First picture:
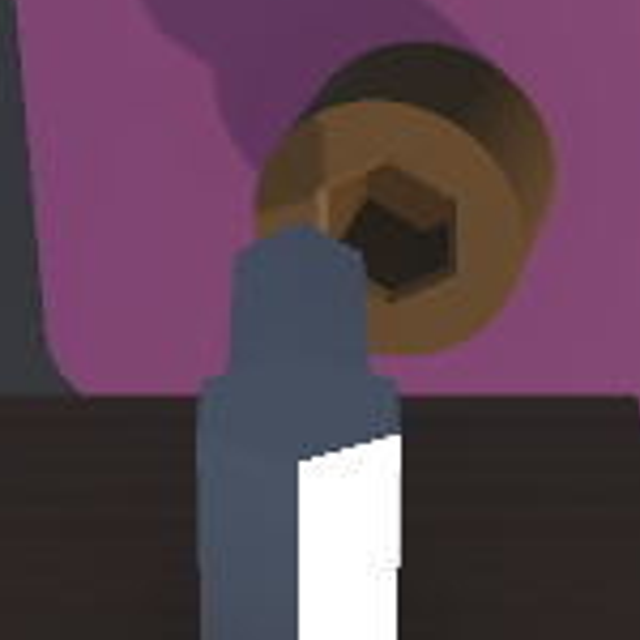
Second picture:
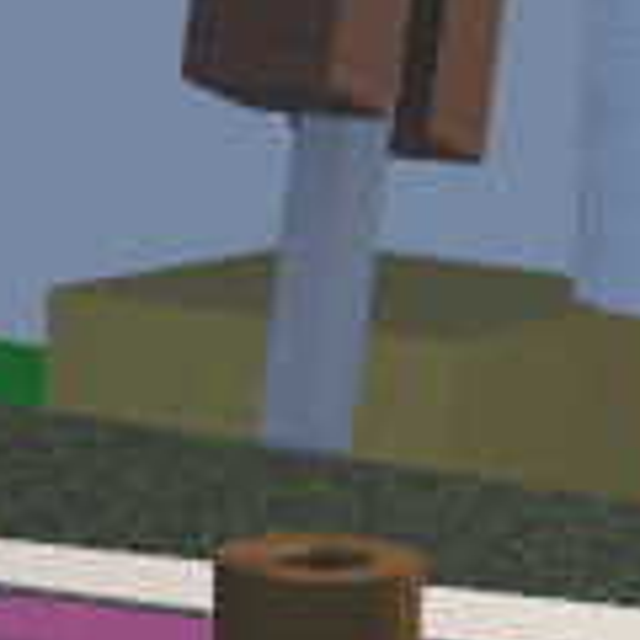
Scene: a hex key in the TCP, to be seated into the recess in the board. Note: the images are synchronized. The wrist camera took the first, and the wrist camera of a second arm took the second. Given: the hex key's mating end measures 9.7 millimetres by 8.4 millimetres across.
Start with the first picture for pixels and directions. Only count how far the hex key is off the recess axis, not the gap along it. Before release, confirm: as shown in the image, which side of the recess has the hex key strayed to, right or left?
Left
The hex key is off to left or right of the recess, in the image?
Left
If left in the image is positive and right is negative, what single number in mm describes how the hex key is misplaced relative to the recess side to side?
+3.4 mm
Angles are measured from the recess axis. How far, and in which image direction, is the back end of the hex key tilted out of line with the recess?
15.6° to the right
